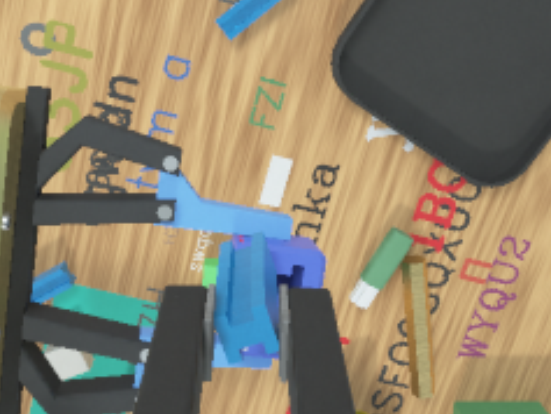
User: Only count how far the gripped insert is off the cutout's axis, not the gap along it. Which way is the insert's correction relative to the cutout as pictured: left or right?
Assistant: Right

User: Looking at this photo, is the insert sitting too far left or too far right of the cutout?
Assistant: It's sitting too far left.

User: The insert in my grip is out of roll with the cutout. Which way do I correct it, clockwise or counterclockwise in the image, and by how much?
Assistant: Clockwise, by 26°.

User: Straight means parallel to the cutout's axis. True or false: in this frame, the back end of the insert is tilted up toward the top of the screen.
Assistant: False

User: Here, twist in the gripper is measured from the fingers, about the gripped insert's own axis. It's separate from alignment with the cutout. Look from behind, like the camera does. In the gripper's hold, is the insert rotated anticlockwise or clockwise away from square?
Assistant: It's rotated anticlockwise by 19 degrees.

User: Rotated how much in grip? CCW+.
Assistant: +19°

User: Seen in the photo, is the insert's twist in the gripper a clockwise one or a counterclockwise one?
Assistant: It's a counterclockwise twist.

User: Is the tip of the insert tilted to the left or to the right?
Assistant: The tip is tilted to the right.

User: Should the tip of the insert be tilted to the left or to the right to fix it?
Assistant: The tip should be tilted to the left.

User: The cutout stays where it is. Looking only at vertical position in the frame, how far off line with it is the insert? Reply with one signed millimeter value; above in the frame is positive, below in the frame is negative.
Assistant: +11.0 mm

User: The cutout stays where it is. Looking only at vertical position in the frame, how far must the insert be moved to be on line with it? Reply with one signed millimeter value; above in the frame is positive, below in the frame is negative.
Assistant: -11.0 mm
